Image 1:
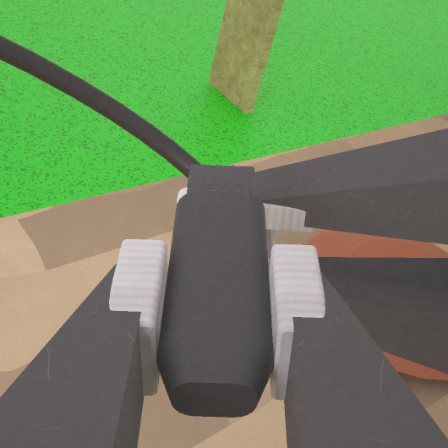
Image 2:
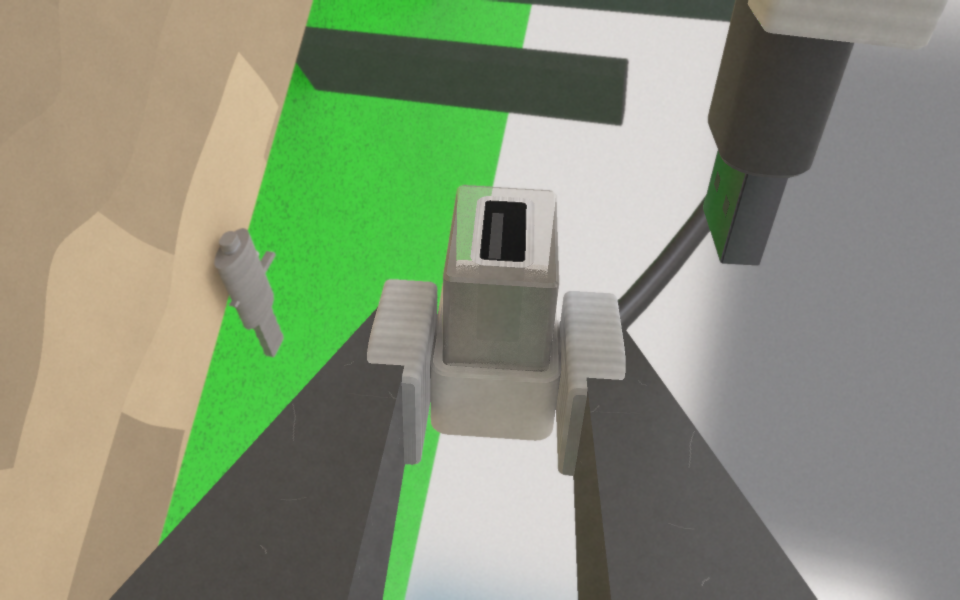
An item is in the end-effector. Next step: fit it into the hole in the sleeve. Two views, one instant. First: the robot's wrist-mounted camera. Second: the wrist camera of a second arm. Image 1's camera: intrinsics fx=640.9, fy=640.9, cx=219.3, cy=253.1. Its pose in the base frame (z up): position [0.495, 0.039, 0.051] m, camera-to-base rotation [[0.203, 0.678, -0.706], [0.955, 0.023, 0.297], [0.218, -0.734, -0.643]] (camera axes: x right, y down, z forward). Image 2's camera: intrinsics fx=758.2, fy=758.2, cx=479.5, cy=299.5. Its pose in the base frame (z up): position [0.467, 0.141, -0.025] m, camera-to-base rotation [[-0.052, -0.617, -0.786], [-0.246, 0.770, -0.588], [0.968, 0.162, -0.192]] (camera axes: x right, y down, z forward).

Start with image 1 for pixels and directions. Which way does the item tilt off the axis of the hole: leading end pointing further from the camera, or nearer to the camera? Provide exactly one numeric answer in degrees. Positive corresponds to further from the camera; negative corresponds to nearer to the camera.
0
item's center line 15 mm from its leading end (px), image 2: (763,119)
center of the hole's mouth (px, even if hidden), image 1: (224,280)
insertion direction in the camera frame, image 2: [-0.03, 0.78, 0.63]
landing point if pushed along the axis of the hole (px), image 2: (729,237)
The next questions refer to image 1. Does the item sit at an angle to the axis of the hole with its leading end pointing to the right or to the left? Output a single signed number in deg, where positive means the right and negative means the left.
0
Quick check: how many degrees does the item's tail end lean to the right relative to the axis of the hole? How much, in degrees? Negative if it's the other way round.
0
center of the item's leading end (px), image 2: (729,236)
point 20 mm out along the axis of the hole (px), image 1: (222,350)
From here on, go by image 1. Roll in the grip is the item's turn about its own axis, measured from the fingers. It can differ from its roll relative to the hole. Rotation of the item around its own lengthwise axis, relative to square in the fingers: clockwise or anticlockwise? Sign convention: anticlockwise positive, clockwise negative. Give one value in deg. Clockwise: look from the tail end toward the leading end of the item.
0
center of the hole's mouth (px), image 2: (504,229)
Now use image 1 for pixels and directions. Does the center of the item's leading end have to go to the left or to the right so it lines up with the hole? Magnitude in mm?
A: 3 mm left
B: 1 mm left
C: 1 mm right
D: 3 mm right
C
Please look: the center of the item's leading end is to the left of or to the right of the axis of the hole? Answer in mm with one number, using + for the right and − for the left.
-1
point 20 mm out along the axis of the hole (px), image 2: (514,65)
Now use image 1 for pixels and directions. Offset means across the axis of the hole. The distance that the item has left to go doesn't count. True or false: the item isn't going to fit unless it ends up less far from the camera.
False
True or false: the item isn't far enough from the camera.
True
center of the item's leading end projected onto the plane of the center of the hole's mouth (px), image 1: (221,174)
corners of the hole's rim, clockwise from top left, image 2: (485,200), (526,202), (525,262), (479,260)
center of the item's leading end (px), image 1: (221,175)
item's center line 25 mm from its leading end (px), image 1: (218,260)
